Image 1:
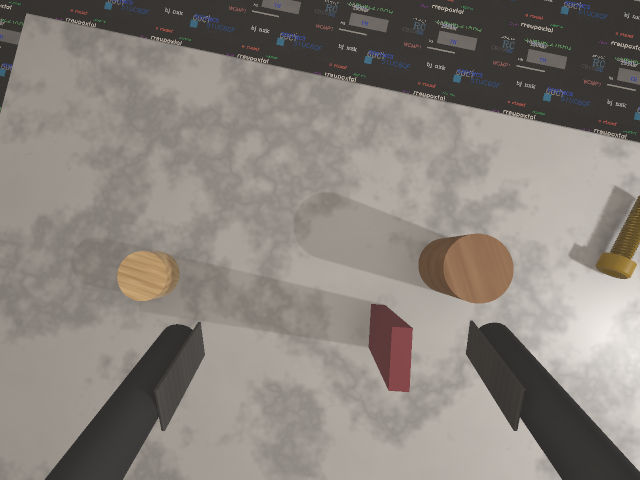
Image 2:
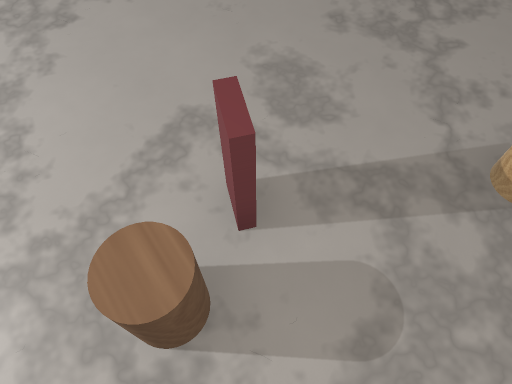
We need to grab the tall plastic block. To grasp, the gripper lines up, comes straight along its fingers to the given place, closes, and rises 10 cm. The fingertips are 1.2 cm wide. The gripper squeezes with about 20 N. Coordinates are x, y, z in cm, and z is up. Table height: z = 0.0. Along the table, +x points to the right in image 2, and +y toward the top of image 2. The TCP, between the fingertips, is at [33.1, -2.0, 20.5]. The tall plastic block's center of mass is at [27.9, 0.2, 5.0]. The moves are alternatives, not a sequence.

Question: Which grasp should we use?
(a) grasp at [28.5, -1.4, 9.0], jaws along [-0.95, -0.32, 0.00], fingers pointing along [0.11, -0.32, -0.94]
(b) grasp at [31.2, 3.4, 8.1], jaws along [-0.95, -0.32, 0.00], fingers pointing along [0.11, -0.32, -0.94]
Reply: (a)

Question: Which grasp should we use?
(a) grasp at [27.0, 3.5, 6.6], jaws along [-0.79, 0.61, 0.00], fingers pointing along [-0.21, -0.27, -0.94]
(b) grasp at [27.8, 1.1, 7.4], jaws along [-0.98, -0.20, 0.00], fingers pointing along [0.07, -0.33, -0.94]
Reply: (b)

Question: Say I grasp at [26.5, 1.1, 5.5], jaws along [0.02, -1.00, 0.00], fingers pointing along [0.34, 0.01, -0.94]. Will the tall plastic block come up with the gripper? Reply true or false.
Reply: false

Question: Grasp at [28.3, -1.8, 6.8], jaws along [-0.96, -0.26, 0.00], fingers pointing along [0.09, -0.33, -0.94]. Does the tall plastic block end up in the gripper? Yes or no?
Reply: Yes

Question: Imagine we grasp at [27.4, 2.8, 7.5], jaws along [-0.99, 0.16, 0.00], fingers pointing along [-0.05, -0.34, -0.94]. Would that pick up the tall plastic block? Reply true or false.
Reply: false

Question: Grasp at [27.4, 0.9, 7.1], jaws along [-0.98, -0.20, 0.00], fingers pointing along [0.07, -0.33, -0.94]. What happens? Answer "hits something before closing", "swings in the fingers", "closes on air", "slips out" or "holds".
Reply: holds

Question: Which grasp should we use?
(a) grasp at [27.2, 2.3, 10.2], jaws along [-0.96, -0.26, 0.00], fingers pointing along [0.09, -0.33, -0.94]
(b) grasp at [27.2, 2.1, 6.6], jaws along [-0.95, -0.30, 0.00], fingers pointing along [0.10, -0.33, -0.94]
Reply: (b)

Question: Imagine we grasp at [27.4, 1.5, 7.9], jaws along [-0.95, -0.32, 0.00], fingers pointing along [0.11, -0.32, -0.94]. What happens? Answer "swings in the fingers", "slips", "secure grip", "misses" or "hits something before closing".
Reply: secure grip
